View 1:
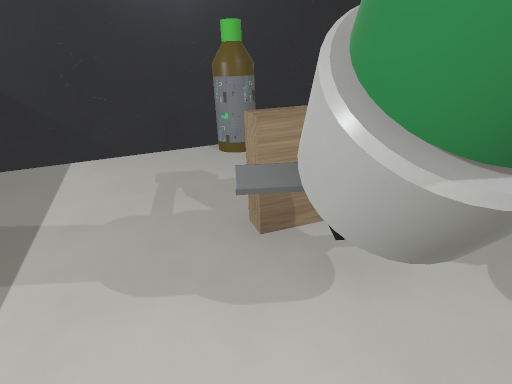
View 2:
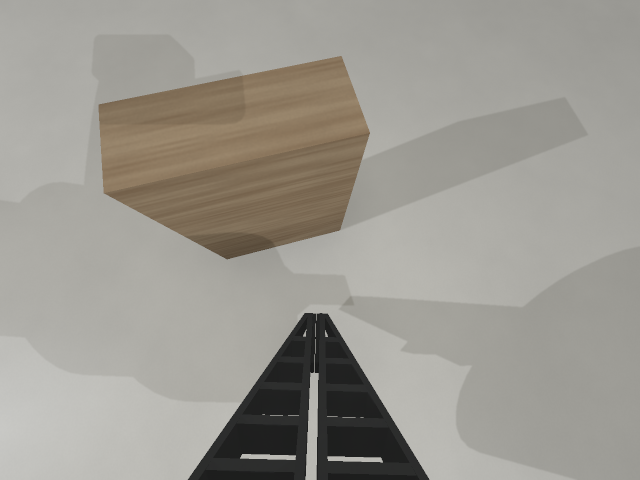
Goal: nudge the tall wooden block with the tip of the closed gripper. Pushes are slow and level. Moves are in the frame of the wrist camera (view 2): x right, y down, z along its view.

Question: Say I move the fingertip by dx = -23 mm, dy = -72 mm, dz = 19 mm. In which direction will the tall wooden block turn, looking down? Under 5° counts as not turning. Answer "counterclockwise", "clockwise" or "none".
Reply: counterclockwise

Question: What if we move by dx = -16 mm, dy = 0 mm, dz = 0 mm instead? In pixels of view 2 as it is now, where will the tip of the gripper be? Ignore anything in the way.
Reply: (284, 318)

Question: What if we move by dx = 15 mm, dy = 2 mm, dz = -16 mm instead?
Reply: (349, 333)
